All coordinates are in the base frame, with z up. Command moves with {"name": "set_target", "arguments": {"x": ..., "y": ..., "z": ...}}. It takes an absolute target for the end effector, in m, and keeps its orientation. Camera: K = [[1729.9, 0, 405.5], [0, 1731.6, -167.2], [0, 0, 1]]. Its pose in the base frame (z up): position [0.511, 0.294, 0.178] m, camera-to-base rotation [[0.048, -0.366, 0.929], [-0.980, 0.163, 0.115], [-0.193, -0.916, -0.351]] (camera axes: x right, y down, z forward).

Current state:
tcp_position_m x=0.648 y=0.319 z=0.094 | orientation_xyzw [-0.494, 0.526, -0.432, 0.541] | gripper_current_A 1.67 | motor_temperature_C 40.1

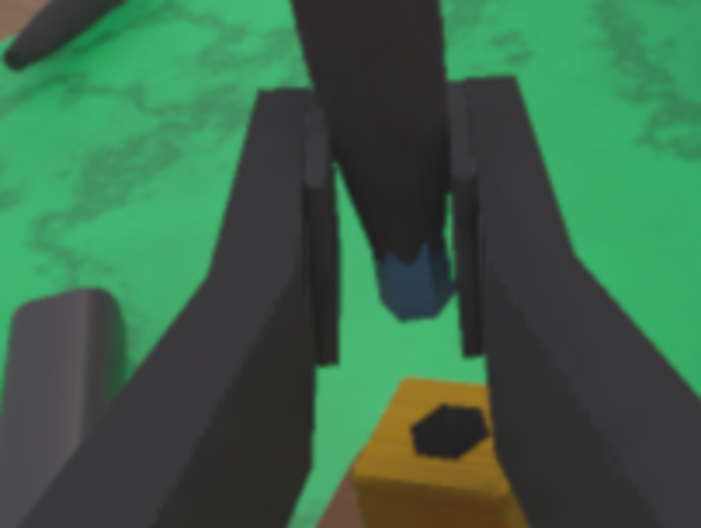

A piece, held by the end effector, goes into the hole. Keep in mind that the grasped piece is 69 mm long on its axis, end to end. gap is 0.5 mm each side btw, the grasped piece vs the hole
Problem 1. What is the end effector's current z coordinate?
0.094 m

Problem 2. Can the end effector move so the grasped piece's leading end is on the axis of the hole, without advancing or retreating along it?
{"name": "set_target", "arguments": {"x": 0.644, "y": 0.318, "z": 0.094}}
